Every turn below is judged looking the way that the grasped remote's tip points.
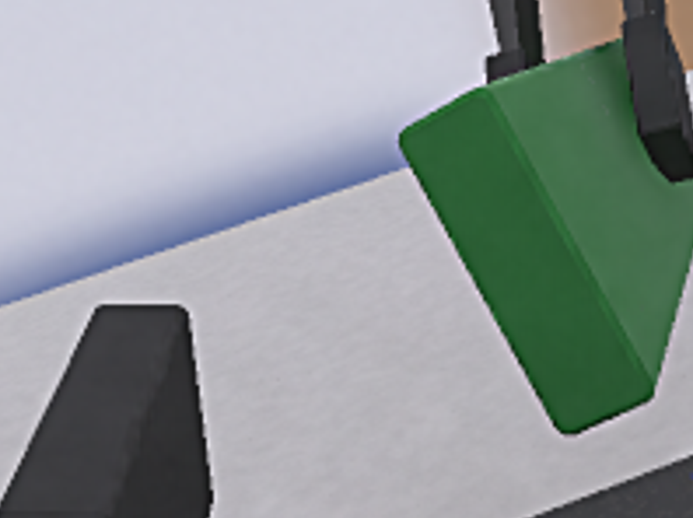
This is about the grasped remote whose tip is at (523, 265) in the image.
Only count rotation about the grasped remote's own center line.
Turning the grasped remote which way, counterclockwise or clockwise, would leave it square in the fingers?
counterclockwise
